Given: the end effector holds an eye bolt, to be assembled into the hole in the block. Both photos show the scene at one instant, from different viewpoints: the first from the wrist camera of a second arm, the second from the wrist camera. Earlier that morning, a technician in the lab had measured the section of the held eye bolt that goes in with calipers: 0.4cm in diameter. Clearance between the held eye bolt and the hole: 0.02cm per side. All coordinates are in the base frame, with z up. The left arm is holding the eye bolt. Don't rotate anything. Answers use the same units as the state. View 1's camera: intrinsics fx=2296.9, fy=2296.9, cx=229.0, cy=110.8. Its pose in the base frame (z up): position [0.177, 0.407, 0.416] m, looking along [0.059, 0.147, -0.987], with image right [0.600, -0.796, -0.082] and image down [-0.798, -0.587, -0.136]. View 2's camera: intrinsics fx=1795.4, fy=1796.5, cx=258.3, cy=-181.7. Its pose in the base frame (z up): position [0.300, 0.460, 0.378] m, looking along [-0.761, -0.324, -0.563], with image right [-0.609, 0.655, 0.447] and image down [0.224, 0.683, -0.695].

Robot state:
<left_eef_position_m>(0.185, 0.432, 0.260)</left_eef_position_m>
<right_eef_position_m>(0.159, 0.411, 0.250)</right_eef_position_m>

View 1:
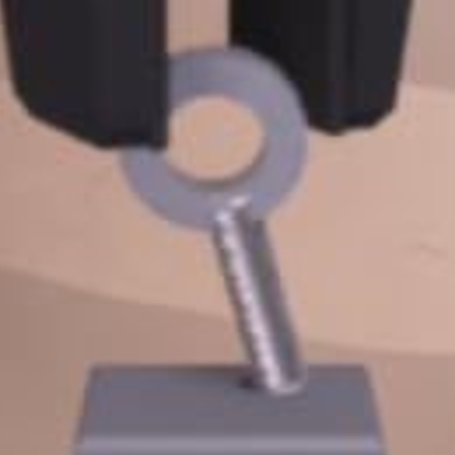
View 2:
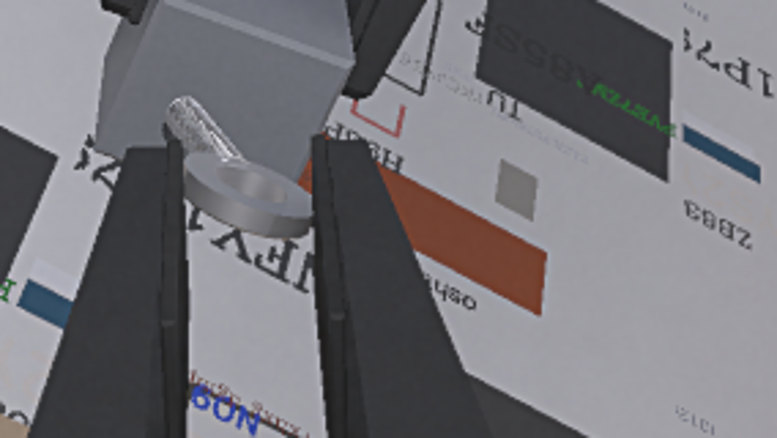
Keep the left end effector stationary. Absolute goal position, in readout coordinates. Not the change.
(0.185, 0.432, 0.260)
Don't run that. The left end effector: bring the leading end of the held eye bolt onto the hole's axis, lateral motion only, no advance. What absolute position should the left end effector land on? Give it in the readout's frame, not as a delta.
(0.185, 0.433, 0.258)
